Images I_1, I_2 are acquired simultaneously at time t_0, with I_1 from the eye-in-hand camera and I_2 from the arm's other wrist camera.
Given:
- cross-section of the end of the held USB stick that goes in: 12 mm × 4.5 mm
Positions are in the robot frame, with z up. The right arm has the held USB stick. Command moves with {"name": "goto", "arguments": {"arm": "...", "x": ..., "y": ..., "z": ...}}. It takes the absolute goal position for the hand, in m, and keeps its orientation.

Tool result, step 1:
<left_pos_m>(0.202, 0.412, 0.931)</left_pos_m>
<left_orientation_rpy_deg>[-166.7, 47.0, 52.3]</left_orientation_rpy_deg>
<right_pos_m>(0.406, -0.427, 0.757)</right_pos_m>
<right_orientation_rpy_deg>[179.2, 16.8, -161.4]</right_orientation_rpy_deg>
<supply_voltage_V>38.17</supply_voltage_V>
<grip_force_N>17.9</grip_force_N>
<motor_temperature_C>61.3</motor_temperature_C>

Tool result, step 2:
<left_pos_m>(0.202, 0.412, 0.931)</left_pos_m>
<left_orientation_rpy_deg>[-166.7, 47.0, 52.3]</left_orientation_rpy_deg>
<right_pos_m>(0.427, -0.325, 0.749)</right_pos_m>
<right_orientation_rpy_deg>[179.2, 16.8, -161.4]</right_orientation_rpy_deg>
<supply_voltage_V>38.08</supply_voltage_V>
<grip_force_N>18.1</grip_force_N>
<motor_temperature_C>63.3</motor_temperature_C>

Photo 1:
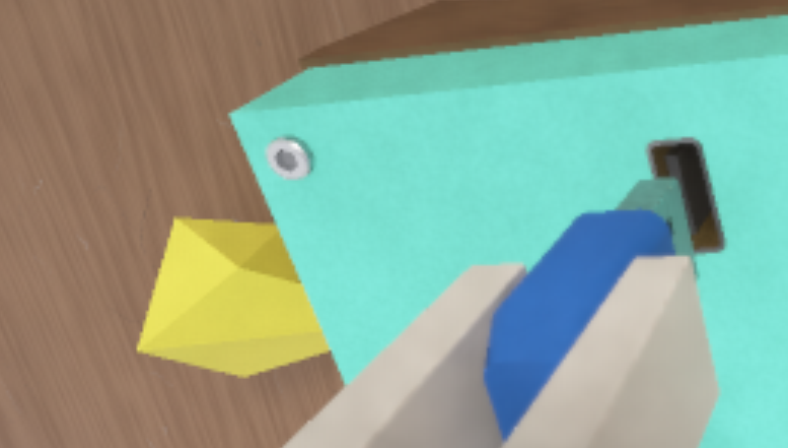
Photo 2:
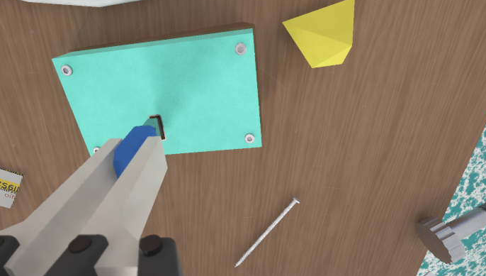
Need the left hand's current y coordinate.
0.412
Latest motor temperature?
63.3 C
